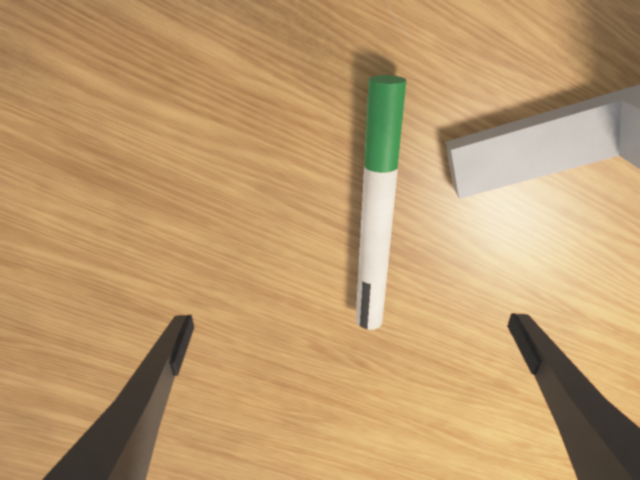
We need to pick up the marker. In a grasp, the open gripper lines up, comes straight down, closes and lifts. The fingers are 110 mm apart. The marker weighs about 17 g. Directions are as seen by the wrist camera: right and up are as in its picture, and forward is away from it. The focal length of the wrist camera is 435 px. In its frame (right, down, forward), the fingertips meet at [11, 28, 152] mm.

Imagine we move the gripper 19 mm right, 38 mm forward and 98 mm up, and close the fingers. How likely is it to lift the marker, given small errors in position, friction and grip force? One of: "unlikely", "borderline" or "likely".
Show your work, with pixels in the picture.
Open fingertips: [262, 81] and [514, 79]
Their height above the table: 6 mm
Way in: clear.
The fingers overlap it by 10 mm from their tips.
Width at the pads: 15 mm
Once gripped, the pads press on it head-on.
Weight: about 17 g
Center of mass: [376, 219], 69 mm horizontally from the middle of where it's gripped
The pads can hold that.
Answer: likely
